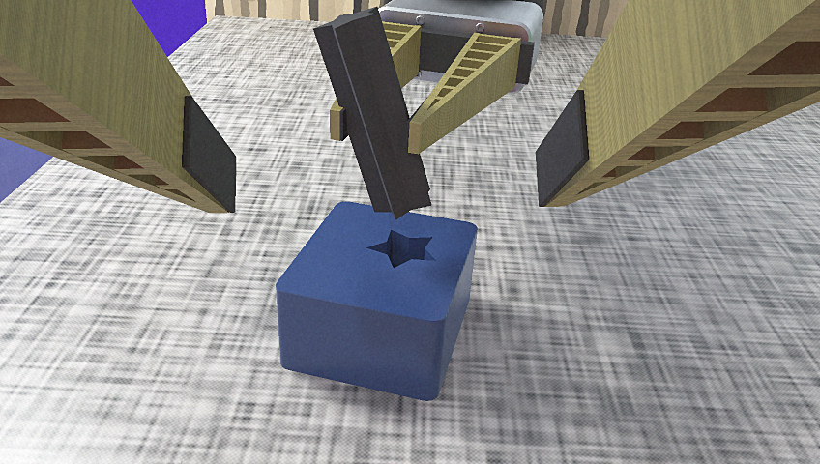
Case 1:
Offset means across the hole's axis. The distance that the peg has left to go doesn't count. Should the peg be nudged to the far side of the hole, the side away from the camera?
Yes
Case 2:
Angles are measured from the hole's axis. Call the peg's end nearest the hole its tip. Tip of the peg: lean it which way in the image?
Left
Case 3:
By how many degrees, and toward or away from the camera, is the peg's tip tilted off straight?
3 degrees, toward the camera.
